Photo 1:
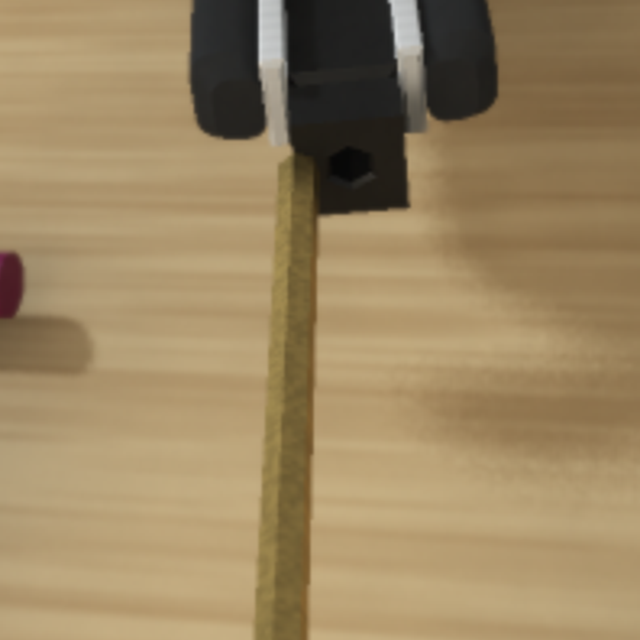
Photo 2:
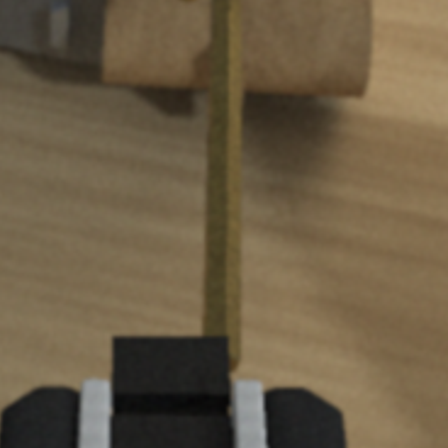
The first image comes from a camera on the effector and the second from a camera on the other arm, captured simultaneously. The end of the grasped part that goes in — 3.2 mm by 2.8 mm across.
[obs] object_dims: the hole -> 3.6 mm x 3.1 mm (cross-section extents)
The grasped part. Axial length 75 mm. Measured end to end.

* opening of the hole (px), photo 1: (350, 167)
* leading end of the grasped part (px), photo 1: (299, 167)
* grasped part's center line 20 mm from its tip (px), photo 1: (291, 355)
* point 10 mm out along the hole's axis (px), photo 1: (357, 255)
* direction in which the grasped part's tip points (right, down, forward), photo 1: [0.05, -0.63, 0.77]
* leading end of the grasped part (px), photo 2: (221, 364)
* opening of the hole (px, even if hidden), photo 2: (170, 371)
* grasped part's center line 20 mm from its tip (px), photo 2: (223, 168)
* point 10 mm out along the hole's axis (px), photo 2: (169, 267)
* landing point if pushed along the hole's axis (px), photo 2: (221, 366)
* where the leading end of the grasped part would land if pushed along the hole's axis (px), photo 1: (299, 165)

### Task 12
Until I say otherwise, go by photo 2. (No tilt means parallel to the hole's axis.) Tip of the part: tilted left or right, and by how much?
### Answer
Left by 3°

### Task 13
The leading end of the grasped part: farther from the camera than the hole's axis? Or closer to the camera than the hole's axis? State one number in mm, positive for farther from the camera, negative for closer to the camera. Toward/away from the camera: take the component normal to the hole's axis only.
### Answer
-0.6

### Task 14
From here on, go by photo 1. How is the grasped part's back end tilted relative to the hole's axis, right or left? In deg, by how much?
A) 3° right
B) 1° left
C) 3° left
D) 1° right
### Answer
C

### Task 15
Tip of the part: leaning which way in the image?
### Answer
Right
